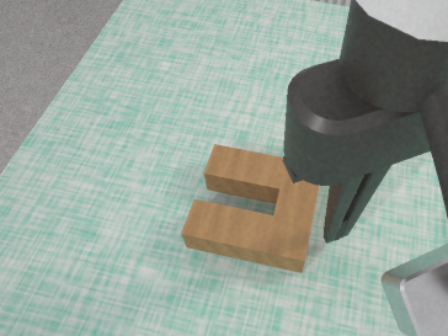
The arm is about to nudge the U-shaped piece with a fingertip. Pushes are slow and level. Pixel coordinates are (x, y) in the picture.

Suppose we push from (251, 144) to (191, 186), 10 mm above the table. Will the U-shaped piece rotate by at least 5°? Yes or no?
Yes

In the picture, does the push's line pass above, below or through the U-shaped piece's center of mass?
Above it

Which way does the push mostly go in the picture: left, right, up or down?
left
